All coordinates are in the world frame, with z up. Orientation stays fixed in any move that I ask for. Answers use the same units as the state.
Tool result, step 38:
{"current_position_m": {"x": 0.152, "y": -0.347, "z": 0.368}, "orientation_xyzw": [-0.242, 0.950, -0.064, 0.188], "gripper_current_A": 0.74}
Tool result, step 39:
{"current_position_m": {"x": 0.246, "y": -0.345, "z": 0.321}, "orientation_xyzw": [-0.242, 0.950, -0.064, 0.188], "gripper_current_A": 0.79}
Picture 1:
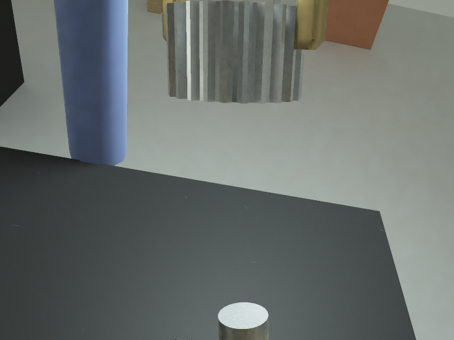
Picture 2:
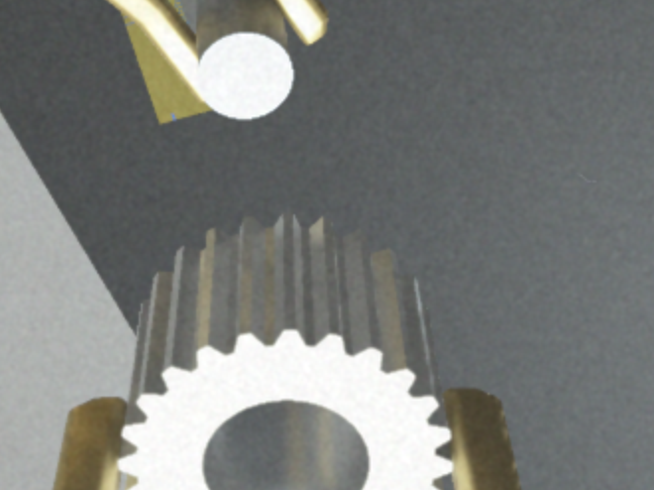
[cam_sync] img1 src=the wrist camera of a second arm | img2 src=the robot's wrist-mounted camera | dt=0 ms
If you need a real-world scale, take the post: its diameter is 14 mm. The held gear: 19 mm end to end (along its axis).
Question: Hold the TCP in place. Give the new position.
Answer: {"x": 0.246, "y": -0.345, "z": 0.321}

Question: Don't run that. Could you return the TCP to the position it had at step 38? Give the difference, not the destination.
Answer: {"x": -0.094, "y": -0.002, "z": 0.047}
